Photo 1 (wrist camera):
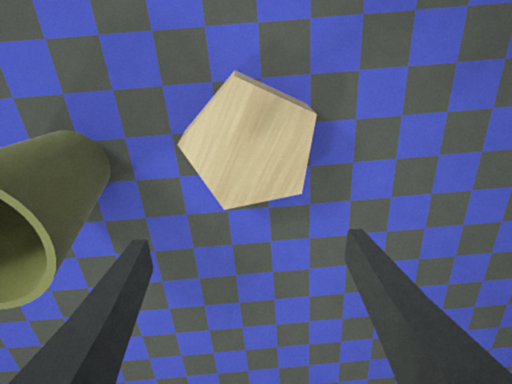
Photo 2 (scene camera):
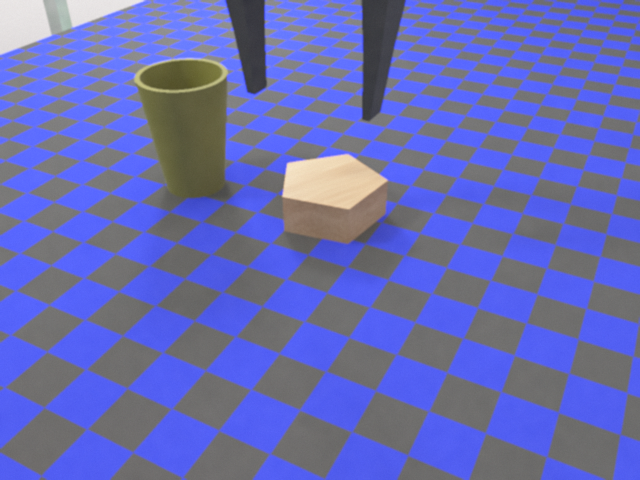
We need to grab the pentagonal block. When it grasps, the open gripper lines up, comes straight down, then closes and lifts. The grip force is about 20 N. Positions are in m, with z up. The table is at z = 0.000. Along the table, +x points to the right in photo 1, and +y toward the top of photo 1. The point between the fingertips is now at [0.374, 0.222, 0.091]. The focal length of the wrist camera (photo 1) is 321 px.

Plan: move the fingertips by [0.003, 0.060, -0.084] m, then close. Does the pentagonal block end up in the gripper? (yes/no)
no

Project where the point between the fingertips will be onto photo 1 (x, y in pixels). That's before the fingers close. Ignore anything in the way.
[250, 65]

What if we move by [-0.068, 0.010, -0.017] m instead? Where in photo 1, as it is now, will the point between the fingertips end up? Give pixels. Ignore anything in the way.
[86, 209]

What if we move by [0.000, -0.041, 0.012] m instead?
[250, 346]
